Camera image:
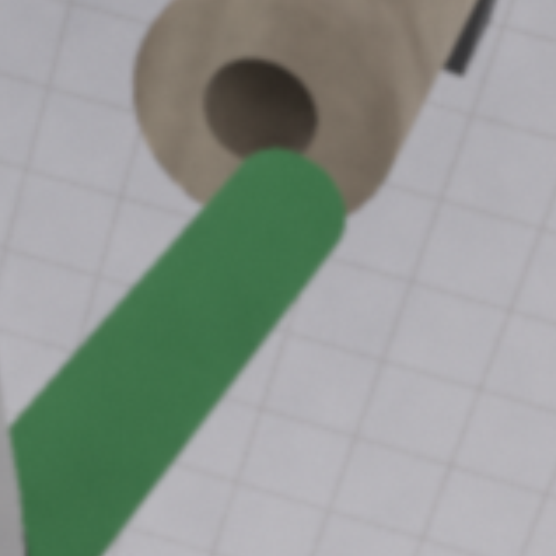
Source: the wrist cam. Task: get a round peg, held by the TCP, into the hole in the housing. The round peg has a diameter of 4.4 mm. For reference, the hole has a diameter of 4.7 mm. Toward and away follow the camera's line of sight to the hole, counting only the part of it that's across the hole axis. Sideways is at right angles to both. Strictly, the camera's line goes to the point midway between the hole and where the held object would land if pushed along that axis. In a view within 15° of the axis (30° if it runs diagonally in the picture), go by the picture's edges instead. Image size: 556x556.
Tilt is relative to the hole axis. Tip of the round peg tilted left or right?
Right

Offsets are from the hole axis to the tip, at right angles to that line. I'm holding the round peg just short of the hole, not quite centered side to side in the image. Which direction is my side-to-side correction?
Leftward.

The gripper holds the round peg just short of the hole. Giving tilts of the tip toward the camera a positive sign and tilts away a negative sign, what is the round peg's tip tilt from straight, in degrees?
+3.8°

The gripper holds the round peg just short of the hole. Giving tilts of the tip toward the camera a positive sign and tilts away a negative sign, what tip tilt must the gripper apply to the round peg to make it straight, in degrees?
-3.8°

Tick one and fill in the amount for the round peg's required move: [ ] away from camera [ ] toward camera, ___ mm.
Away from camera, 1.8 mm

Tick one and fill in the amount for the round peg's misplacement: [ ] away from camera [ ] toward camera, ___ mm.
Toward camera, 1.8 mm

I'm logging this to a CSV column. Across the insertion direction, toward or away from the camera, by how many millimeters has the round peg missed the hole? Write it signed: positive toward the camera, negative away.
1.8
